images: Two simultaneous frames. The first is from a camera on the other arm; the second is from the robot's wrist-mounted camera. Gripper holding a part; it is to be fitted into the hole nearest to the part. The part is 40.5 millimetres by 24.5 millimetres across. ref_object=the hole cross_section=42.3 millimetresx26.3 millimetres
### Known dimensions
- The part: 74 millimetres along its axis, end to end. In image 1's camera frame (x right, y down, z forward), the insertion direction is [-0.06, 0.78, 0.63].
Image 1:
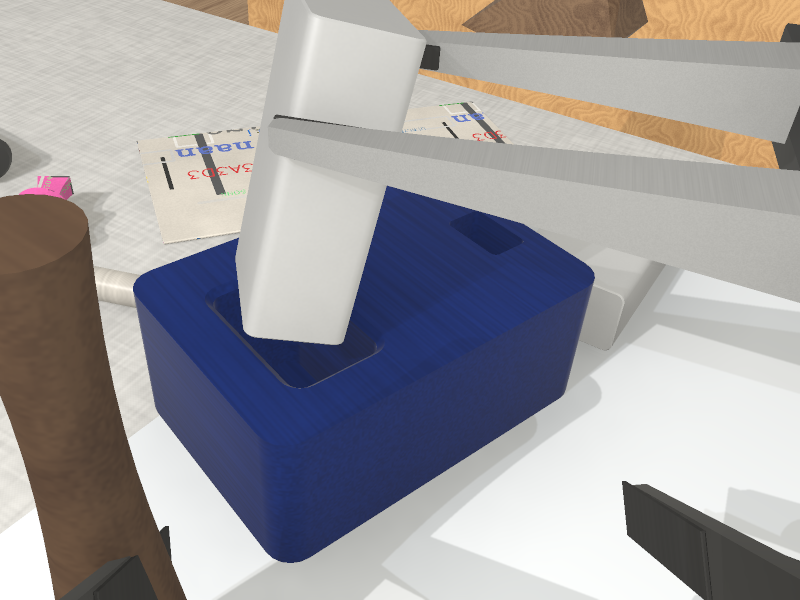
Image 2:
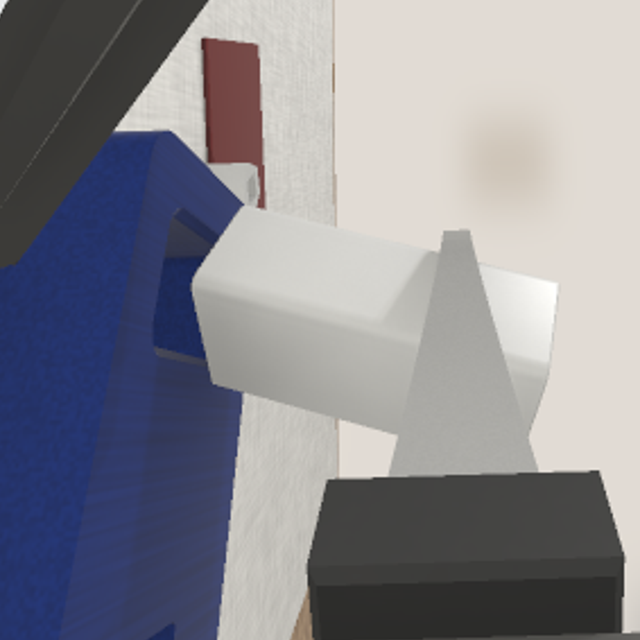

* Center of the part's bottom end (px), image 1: (286, 297)
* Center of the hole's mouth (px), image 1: (293, 318)
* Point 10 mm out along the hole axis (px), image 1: (291, 288)
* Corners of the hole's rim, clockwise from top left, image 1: (207, 295), (290, 261), (383, 343), (296, 387)
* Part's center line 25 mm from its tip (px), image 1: (306, 210)
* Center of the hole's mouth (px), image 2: (202, 293)
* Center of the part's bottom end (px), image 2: (228, 295)
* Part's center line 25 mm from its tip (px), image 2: (328, 321)
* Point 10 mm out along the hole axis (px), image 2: (245, 292)
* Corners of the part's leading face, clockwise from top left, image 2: (244, 201), (257, 306), (212, 385), (189, 281)
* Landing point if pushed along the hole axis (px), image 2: (206, 296)
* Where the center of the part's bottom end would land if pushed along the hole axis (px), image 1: (287, 312)

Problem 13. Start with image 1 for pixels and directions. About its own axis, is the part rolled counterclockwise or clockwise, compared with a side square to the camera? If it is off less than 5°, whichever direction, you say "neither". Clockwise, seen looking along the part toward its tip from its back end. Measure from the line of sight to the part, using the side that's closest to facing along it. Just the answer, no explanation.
Counterclockwise

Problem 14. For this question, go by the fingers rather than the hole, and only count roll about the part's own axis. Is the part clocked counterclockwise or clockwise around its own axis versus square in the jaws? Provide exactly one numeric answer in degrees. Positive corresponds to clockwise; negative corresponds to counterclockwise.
-23

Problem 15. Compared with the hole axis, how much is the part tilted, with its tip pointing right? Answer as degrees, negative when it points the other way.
-13

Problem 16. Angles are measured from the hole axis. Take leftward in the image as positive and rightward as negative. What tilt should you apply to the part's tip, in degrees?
-13°

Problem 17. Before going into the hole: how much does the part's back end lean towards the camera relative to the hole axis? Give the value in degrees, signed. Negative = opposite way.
-8

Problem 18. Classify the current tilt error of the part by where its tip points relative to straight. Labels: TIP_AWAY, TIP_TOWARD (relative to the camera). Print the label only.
TIP_TOWARD

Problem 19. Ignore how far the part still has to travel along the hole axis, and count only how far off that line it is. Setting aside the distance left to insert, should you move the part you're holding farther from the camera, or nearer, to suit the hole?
Nearer

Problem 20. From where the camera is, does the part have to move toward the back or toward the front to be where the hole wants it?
front

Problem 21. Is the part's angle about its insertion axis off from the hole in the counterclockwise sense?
No.

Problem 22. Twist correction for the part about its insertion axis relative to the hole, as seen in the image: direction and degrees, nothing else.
counterclockwise 28°
